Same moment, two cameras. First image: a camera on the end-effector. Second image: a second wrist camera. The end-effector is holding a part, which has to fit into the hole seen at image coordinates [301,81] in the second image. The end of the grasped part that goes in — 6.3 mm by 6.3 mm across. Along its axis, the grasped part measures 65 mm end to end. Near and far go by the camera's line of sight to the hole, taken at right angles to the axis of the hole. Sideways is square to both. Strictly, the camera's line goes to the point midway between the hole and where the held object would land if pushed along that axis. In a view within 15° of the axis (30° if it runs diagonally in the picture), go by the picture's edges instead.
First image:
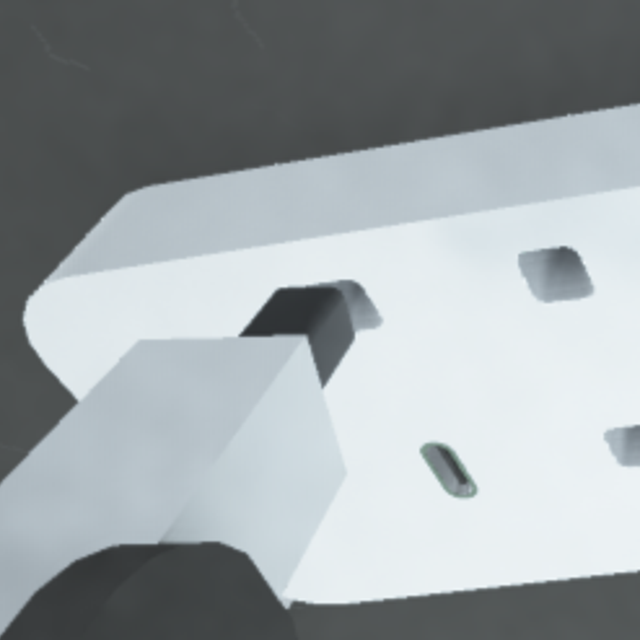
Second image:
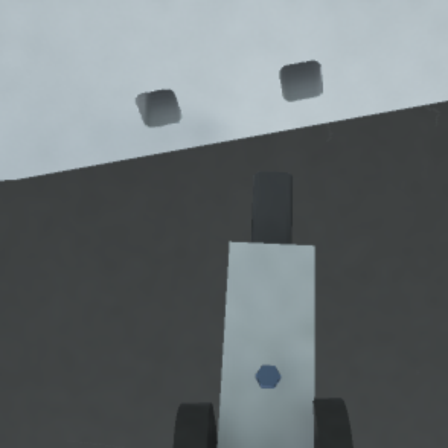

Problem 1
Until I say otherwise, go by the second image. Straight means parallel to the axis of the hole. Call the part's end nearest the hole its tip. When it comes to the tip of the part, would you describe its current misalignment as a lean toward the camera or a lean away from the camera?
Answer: Toward
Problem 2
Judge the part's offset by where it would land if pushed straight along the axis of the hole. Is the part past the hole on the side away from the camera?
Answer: Yes
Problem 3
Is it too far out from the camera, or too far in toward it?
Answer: Too far out from the camera, 9 mm.
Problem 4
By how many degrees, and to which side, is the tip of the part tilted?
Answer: 6° to the right
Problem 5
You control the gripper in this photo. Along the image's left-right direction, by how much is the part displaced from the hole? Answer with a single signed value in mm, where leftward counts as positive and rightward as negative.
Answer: +6 mm
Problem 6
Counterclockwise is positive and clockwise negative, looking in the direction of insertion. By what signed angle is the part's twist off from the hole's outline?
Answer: -12°
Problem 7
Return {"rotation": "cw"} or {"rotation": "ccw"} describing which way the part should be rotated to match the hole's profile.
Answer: {"rotation": "ccw"}
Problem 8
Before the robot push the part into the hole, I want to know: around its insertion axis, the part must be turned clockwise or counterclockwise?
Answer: Counterclockwise
